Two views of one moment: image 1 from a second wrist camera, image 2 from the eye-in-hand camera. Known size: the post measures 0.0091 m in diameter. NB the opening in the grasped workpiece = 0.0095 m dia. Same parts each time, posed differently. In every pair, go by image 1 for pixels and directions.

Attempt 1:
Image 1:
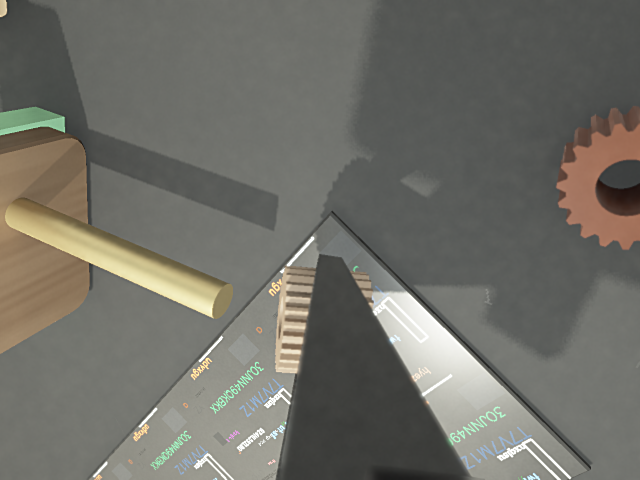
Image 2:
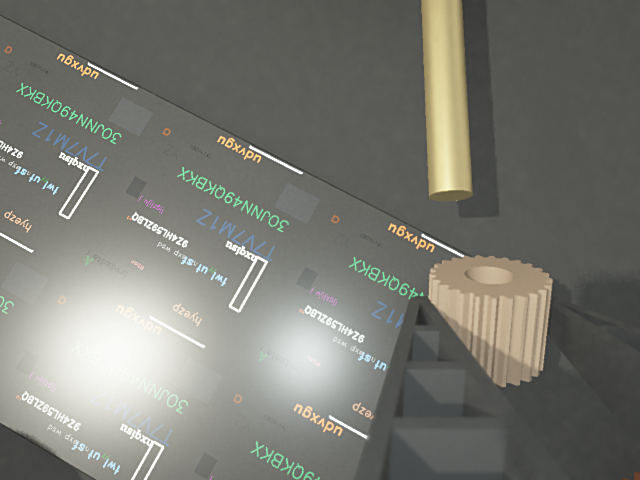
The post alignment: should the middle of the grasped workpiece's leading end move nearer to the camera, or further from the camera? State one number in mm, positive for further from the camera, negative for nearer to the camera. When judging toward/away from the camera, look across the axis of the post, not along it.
7.1
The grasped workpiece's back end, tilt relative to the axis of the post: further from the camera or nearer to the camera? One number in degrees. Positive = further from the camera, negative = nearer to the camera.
22
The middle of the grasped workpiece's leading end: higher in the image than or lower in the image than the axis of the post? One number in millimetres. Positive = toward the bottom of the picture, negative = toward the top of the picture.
-1.8
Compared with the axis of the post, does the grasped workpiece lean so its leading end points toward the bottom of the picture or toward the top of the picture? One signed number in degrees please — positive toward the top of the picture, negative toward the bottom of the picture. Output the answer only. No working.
-19
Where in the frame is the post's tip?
[222, 301]
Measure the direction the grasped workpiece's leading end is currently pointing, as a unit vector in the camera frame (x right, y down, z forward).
[-0.99, -0.09, -0.13]
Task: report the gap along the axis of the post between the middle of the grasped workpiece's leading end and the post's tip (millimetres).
17.6 mm

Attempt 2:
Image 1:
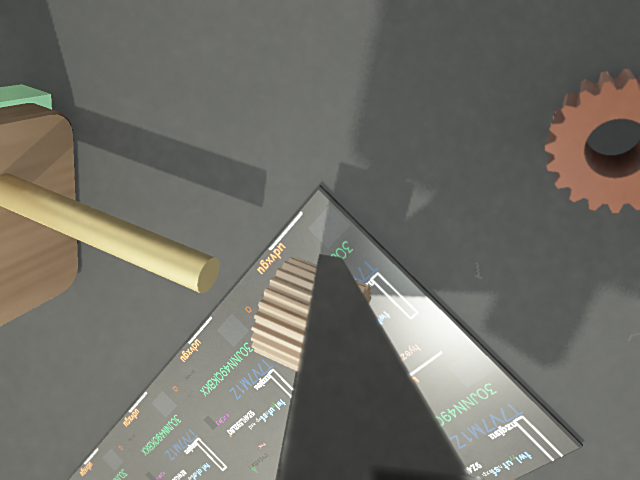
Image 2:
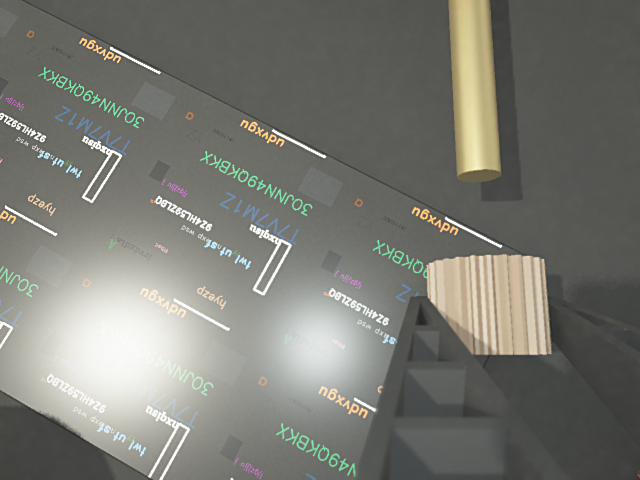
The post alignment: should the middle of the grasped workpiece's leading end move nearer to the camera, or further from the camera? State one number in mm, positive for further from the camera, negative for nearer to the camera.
0.0
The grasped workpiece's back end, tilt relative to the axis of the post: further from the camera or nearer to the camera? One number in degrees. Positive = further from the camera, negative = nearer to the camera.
0
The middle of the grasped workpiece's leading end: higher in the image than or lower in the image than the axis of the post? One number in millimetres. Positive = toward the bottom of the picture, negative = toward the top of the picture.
0.0
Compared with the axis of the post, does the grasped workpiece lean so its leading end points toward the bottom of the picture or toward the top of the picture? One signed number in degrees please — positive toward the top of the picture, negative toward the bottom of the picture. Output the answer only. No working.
0
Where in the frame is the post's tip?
[208, 275]
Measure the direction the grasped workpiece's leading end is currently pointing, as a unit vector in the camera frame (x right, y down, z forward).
[-0.89, -0.33, 0.30]
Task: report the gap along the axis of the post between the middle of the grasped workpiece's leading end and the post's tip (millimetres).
18.9 mm

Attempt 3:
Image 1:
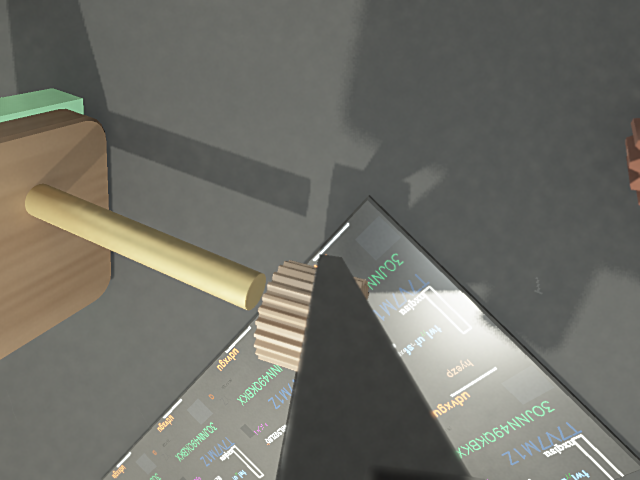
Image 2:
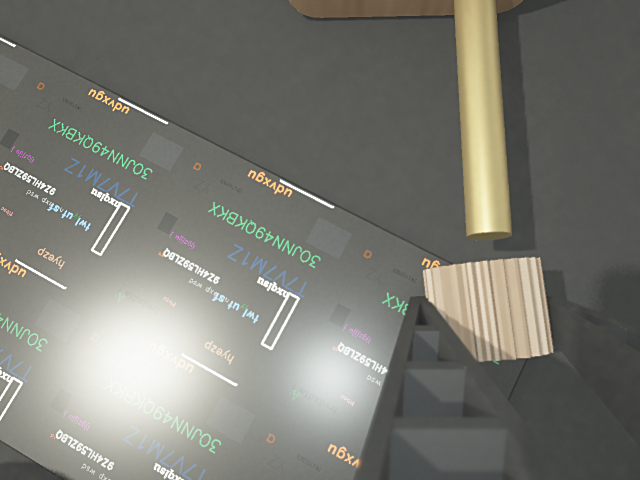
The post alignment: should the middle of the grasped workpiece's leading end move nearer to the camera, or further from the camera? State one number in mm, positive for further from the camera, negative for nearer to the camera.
-1.3
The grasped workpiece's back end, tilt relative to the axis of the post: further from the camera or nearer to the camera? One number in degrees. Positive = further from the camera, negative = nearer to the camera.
0
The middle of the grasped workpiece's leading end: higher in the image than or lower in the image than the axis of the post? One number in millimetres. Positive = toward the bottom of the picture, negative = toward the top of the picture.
1.8
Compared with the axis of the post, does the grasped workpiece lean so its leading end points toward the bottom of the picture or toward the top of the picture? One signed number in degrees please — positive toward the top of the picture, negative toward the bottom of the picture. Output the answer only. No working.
-7
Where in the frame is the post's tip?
[255, 291]
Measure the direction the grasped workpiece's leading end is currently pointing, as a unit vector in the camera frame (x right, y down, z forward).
[-0.93, -0.23, 0.29]
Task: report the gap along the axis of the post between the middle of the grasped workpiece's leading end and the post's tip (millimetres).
6.1 mm

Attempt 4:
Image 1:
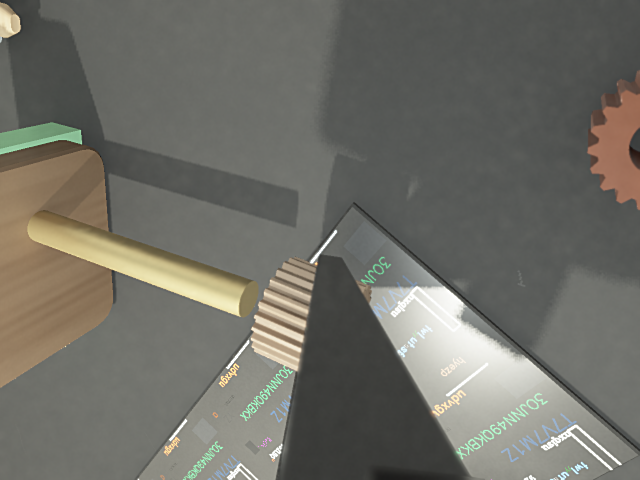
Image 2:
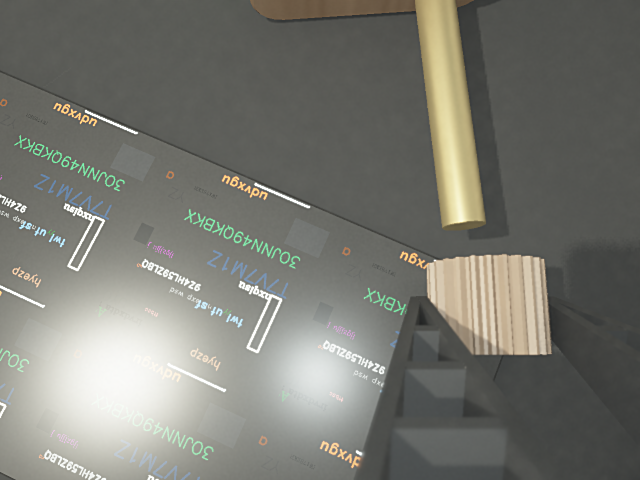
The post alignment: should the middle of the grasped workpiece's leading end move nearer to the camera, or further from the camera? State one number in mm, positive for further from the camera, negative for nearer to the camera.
3.0
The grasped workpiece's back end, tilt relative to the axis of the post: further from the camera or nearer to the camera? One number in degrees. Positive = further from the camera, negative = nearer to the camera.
3
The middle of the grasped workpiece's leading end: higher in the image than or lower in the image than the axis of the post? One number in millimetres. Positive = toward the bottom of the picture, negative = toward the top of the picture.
-1.0
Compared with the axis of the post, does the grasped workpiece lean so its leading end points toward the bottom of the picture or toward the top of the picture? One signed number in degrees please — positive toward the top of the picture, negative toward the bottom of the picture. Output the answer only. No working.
3
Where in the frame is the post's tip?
[248, 299]
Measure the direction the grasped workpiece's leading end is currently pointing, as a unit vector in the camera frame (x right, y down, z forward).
[-0.89, -0.33, 0.30]
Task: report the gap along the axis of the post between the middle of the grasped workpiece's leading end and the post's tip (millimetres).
8.7 mm

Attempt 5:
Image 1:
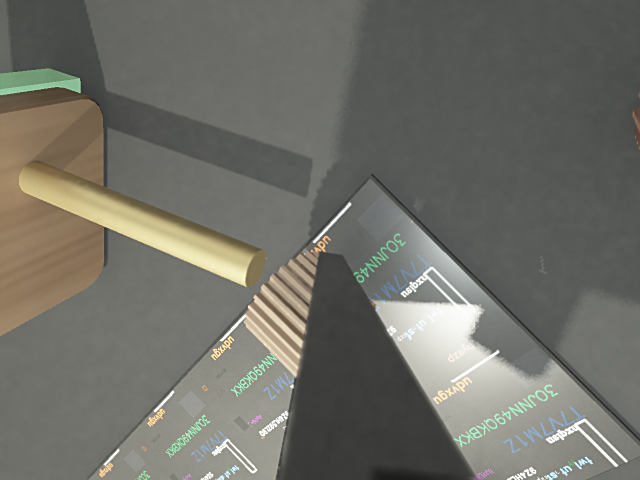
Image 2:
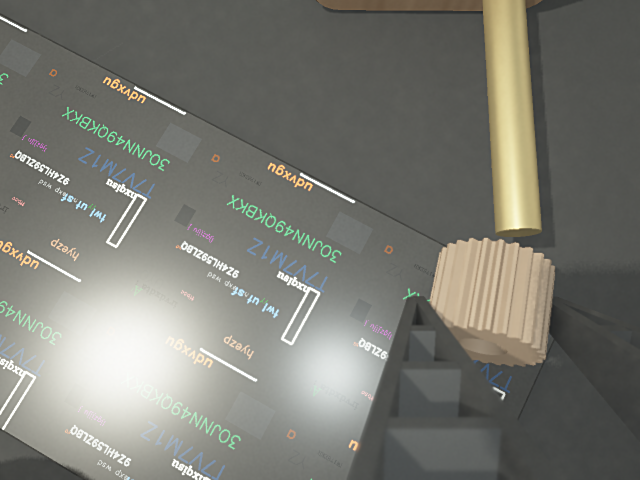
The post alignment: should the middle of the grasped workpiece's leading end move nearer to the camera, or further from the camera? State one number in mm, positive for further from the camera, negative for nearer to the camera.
-4.6
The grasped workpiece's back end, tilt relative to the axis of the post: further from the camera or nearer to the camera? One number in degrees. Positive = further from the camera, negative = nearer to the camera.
-2
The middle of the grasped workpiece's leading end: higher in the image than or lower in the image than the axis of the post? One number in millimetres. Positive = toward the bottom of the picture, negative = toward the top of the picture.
2.1
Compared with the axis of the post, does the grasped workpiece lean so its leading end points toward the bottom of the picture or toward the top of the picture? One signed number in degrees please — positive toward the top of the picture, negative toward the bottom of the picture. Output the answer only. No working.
20
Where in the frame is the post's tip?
[255, 268]
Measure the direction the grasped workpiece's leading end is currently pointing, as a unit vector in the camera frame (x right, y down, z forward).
[-0.71, -0.62, 0.34]
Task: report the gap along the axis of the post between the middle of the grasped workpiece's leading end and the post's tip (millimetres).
6.3 mm

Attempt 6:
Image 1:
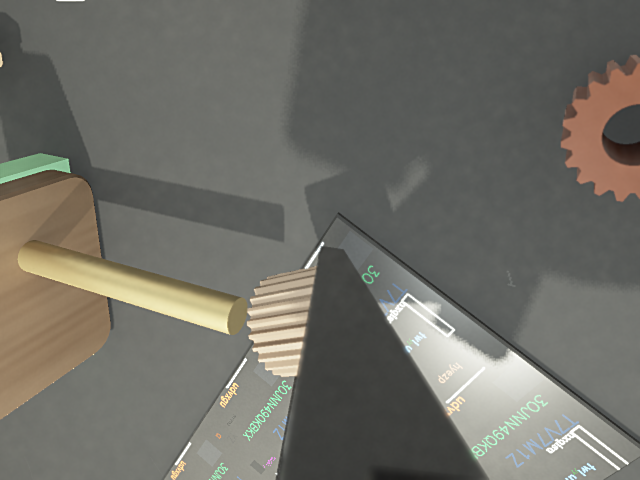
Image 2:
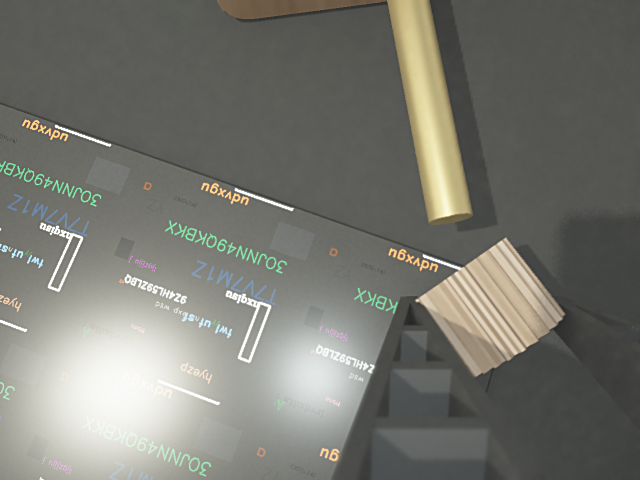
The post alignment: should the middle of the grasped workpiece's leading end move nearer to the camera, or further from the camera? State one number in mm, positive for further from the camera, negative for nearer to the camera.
-1.3
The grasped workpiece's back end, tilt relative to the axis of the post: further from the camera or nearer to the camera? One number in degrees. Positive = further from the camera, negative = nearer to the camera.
-18
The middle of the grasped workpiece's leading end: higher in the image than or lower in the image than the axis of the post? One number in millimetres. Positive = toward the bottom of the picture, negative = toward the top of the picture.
-0.8
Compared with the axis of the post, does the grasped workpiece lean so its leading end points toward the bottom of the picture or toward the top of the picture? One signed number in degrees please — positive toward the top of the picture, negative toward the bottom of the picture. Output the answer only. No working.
-19
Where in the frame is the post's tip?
[237, 316]
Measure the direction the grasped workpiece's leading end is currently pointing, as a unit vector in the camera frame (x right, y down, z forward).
[-0.82, 0.20, 0.53]
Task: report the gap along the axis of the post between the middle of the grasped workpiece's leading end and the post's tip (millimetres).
10.7 mm
